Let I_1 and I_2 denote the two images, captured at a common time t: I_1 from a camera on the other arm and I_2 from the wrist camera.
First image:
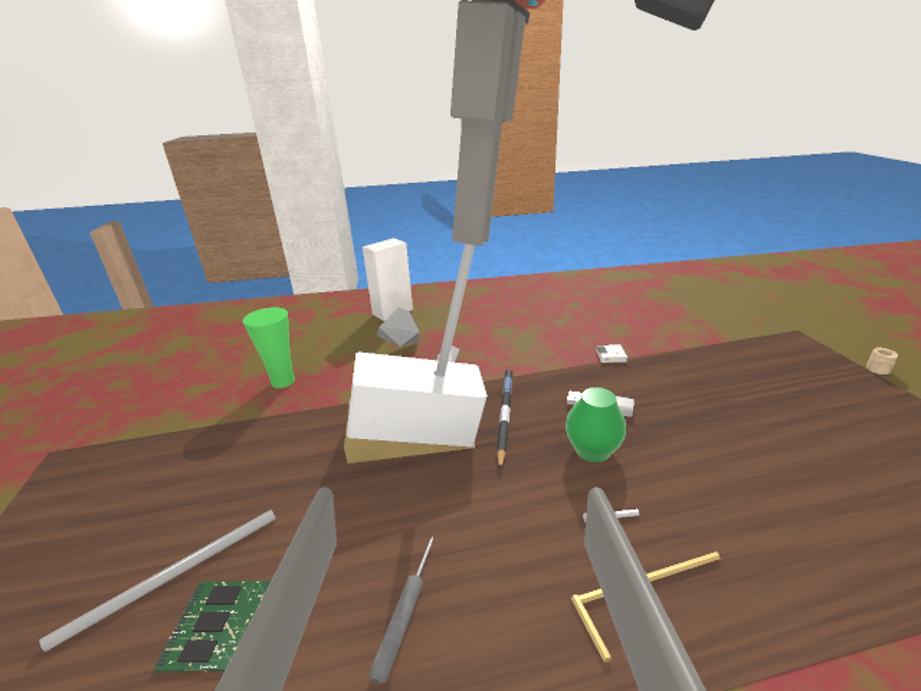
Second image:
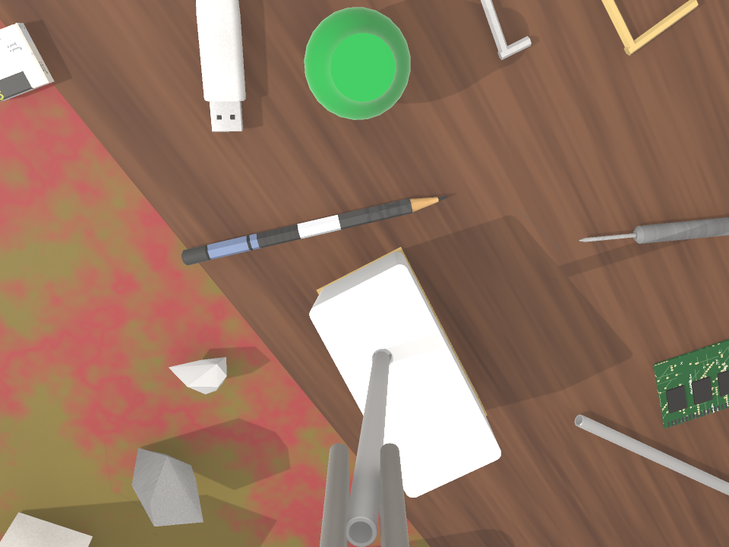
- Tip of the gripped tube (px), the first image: [440, 370]
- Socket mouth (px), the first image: [439, 373]
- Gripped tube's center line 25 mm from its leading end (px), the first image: [448, 339]
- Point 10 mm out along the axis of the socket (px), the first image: [442, 361]
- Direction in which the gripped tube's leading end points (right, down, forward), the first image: [-0.21, 0.88, 0.43]
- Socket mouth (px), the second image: [382, 358]
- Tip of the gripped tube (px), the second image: [381, 359]
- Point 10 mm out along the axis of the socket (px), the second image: [382, 366]
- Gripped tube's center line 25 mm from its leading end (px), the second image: [378, 380]
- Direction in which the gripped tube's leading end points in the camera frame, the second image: [0.06, -0.15, 0.99]
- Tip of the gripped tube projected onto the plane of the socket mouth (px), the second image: [381, 357]
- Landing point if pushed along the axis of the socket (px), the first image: [440, 373]
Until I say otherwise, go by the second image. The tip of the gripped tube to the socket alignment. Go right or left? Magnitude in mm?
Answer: 0.5 mm right
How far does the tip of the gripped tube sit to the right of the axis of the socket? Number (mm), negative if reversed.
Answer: -0.5
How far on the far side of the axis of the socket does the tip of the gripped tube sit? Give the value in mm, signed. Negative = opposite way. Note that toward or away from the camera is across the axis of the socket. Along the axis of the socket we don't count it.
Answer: -0.5
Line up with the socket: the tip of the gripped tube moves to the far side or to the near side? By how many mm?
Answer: 0.5 mm to the far side
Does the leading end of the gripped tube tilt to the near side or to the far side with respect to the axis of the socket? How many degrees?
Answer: 0 degrees
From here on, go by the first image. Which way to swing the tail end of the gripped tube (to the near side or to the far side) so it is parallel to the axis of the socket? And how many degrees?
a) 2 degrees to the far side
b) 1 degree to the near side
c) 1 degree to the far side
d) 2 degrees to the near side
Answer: d
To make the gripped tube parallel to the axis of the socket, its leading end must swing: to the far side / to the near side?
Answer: Far side
